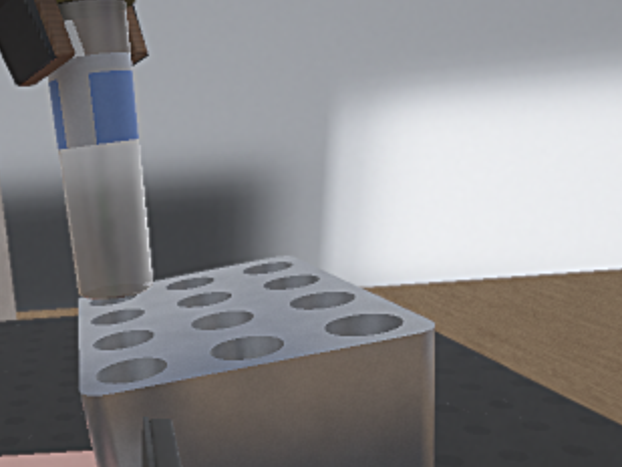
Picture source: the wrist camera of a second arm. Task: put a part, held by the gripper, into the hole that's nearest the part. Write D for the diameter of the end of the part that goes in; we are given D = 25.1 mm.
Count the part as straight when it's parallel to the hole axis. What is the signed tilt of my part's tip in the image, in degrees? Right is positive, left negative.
-4°
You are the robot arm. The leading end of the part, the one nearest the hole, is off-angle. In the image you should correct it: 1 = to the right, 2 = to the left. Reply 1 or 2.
1
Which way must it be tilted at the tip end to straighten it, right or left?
right
